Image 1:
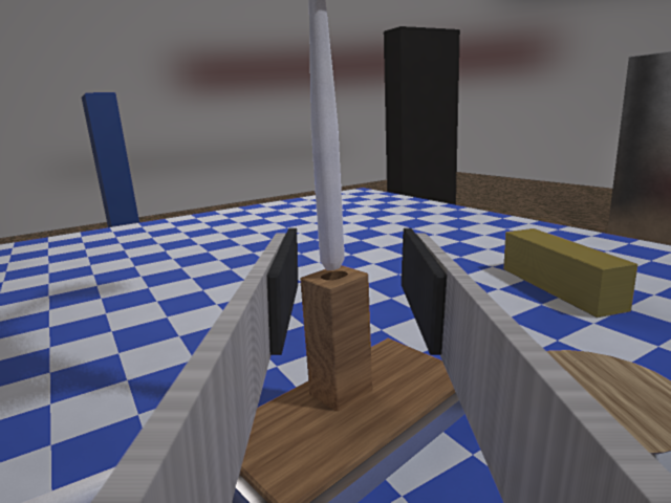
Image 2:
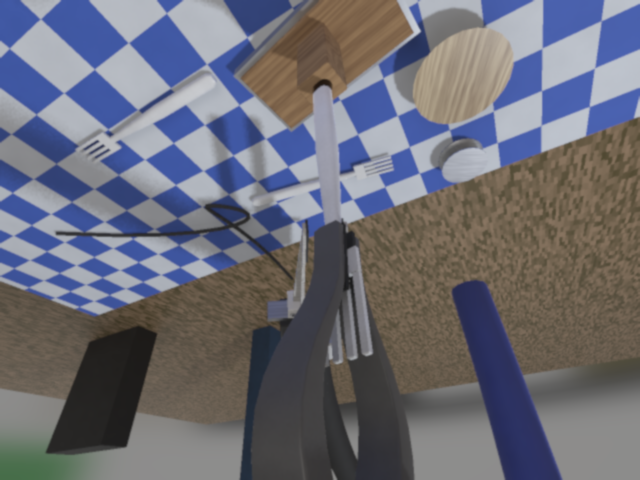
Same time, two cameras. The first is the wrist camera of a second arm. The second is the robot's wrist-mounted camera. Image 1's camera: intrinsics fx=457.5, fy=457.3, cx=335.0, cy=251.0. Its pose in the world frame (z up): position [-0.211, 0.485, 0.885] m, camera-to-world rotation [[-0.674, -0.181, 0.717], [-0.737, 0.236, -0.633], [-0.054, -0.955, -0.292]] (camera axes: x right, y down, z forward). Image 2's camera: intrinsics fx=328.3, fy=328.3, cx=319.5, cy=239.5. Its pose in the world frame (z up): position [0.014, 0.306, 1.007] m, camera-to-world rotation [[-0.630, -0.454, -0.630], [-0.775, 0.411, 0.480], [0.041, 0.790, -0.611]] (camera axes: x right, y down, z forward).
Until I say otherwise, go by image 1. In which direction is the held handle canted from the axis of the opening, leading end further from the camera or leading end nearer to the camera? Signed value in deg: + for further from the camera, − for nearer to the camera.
1
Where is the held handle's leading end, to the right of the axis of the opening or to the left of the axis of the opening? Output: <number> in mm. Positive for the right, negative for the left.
-0.4
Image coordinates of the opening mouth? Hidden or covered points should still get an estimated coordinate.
(334, 275)
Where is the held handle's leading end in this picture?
(332, 268)
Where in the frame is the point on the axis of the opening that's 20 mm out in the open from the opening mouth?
(331, 231)
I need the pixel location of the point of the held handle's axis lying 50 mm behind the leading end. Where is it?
(326, 151)
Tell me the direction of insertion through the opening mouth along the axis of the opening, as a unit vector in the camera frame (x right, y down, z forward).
[0.05, 0.95, 0.29]
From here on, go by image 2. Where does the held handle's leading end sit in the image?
(321, 90)
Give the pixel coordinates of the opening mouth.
(322, 88)
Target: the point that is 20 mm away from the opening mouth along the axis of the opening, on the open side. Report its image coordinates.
(323, 106)
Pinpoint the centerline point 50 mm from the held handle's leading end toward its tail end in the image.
(326, 143)
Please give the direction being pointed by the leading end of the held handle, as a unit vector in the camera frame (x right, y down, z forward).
[-0.04, -0.80, 0.60]
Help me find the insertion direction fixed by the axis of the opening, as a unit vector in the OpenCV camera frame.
[-0.04, -0.79, 0.61]
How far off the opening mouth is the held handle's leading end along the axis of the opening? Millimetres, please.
3.4 mm
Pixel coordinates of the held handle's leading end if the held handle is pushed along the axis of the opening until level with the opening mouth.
(321, 87)
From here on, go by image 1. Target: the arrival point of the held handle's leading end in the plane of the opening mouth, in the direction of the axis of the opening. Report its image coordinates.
(333, 275)
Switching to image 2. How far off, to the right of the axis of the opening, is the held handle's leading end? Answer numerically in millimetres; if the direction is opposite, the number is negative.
-0.4
